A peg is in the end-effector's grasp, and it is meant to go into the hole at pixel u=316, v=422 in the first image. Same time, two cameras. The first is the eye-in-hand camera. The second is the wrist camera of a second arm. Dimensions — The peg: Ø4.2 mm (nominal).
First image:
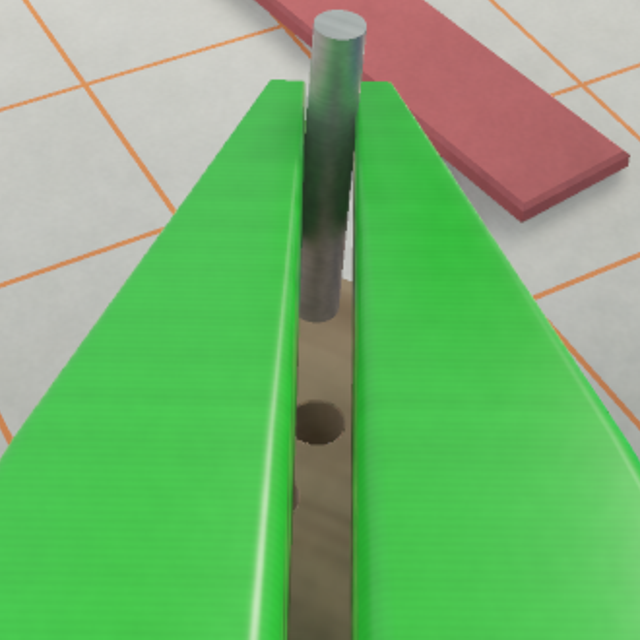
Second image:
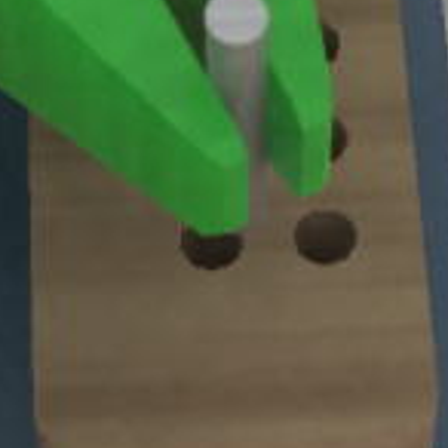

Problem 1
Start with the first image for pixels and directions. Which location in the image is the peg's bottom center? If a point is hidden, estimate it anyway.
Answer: (315, 305)
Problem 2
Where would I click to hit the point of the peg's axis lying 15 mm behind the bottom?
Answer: (327, 170)
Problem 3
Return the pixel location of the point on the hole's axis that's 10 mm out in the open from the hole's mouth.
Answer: (321, 342)
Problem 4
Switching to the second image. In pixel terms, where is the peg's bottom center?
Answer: (239, 209)
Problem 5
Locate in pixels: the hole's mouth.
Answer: (211, 241)
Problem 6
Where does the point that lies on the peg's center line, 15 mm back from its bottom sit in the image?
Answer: (238, 117)
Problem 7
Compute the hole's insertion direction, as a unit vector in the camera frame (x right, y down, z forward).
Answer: [0.03, 0.54, 0.84]
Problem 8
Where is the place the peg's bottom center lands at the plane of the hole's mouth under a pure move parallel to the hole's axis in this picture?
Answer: (239, 274)
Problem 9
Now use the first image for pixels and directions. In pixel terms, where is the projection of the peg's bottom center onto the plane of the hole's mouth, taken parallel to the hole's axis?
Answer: (310, 390)
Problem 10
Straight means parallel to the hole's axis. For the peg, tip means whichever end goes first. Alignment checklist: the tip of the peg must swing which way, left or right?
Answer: right
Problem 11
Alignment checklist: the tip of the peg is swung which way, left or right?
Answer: left
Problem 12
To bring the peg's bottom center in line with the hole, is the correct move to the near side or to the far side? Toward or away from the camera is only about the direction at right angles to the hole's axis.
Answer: near side
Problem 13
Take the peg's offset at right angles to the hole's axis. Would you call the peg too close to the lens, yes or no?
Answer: No
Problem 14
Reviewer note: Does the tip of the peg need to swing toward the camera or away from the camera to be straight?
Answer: The tip needs to swing 2.4° away from the camera.
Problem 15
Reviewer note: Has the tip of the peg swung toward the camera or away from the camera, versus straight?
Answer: The tip has swung 2.4° toward the camera.
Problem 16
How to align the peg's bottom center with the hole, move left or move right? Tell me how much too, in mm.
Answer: 0.7 mm right
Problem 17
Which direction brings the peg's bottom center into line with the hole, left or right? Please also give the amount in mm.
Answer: 0.7 mm right
